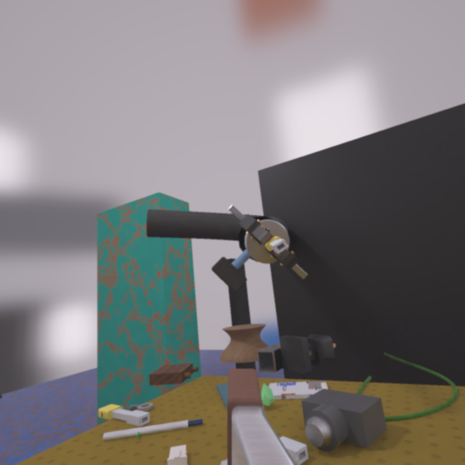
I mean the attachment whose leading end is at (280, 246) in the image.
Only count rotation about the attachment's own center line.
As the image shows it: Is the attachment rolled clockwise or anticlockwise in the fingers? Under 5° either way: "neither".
clockwise
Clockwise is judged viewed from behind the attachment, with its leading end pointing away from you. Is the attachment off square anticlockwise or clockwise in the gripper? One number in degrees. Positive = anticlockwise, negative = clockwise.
15
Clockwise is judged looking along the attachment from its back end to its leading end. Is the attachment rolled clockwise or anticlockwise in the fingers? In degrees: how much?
15° anticlockwise
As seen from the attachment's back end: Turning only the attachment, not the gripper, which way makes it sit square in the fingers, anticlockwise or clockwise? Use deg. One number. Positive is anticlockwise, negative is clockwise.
-15
